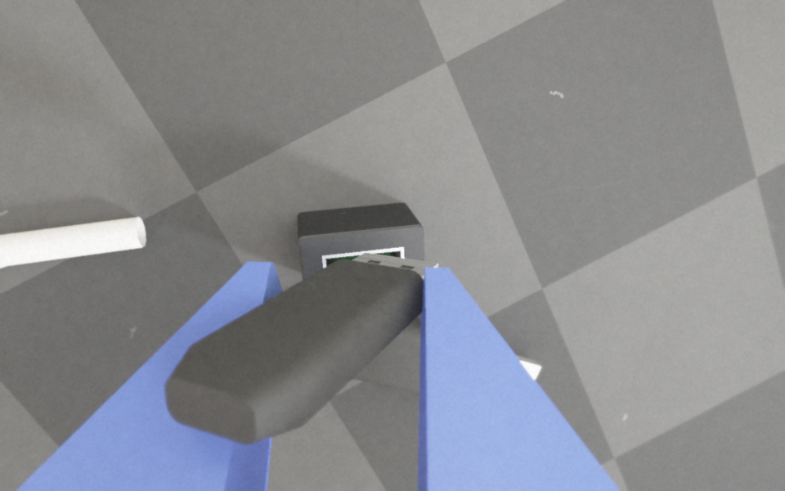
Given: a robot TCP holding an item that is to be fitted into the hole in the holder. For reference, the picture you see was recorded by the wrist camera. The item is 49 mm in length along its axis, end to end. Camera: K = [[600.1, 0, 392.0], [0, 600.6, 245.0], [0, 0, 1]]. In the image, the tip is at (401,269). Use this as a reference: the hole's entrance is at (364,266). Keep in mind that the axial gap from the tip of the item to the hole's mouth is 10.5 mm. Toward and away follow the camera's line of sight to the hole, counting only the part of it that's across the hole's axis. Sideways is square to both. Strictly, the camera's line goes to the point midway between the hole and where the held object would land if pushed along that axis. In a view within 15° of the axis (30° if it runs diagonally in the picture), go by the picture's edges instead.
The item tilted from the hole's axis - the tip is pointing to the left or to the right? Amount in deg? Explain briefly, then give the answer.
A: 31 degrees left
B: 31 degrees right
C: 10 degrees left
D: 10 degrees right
Tip at (401,269)
30 mm back along its center line: (307,338)
If it were straight, that would be at (441,351)
The difference has a component of 119.8 px to the left
At about 7.66 px/mm, that's 119.8 / 7.66 = 15.6 mm
Its rear end leans asin(15.6 / 30) = 31° that way, so its tip points to the right
Answer: B

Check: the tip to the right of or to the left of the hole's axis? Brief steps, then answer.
Tip at (401,269), hole at (364,266)
Gap along the axis ≈ 10.5 mm
Pushed straight in, it lands at (391,250)
Its miss has a component of 31.4 px to the right
Scale that way ≈ 5.2 px/mm
Offset = 31.4 / 5.2 = 6.0 mm
Answer: Right

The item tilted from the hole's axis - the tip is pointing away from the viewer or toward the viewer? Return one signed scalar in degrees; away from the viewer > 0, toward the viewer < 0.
15

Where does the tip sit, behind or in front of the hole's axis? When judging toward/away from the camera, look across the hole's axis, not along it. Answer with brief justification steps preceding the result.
Tip at (401,269), hole at (364,266)
Gap along the axis ≈ 10.5 mm
Pushed straight in, it lands at (391,250)
Its miss has a component of 4.8 px toward the viewer
Scale that way ≈ 4.85 px/mm
Offset = 4.8 / 4.85 = 1.0 mm
Answer: In front

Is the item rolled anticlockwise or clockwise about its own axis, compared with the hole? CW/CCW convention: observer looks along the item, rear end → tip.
Clockwise

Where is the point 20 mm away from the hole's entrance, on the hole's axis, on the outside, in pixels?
(378,309)

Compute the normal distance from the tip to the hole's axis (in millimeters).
6.1 mm
